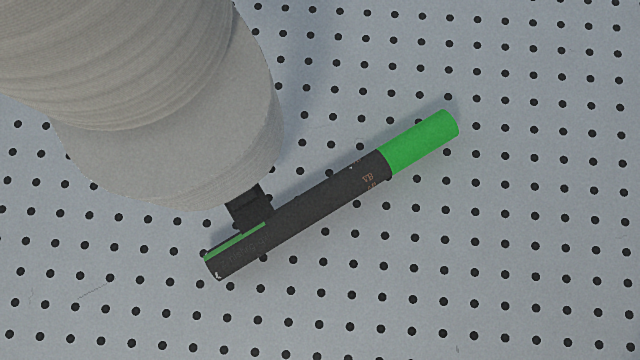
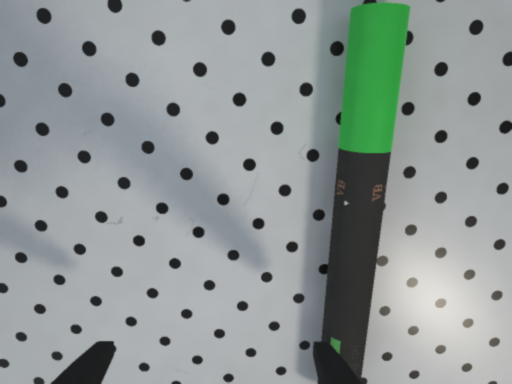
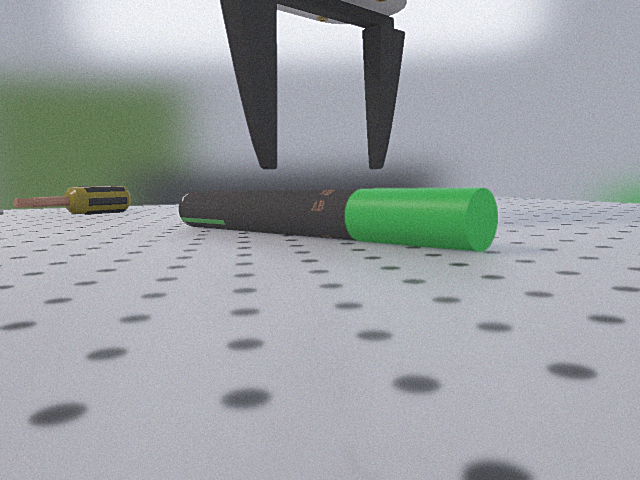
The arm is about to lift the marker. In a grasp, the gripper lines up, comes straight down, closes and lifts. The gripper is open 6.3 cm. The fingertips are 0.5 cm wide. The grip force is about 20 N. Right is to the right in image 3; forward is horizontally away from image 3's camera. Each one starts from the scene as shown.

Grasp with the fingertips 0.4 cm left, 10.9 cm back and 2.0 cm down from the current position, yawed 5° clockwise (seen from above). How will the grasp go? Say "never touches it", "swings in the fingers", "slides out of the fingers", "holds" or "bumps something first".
bumps something first

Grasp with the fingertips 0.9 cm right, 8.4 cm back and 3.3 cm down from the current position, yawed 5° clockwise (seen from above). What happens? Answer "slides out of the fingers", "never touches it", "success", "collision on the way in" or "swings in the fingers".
collision on the way in

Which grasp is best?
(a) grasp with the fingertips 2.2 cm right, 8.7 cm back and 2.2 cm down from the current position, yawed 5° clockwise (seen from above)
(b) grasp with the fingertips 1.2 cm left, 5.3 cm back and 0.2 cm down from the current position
(a)

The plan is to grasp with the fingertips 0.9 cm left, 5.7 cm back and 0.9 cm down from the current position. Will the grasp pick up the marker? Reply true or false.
false

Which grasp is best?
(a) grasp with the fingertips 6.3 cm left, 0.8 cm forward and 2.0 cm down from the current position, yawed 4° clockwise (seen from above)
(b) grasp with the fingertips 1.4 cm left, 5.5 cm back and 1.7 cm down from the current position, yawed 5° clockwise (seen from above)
(b)

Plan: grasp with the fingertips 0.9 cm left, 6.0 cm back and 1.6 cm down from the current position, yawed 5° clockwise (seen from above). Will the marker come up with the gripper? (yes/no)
yes

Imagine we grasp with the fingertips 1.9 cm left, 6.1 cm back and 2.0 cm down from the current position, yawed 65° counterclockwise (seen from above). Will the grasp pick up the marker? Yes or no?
No

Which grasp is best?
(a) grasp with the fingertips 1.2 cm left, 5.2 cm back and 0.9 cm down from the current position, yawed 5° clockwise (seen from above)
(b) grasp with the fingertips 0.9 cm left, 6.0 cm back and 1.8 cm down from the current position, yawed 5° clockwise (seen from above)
(b)

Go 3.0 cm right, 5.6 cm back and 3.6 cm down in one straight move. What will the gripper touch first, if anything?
The marker
